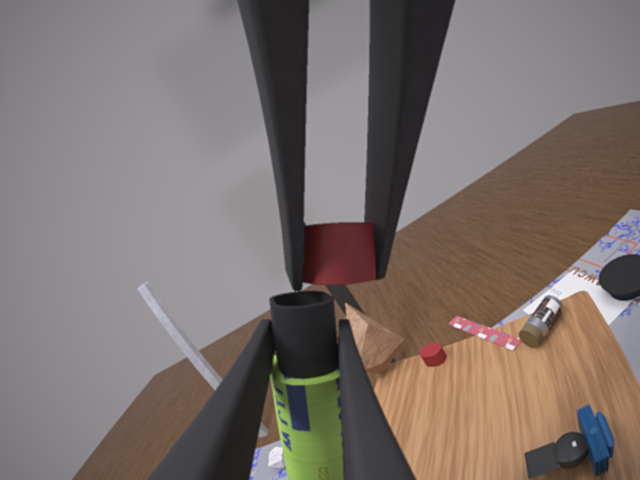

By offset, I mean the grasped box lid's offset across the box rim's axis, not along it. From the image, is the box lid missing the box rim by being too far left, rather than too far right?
No

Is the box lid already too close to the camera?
No

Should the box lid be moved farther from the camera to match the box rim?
No

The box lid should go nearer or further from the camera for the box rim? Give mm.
Nearer, 15.4 mm.

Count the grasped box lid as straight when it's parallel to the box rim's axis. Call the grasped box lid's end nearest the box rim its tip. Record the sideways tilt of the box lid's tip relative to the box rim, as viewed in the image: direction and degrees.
Left, 2°

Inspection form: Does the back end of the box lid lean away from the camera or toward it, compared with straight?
The back end leans 3° away from the camera.
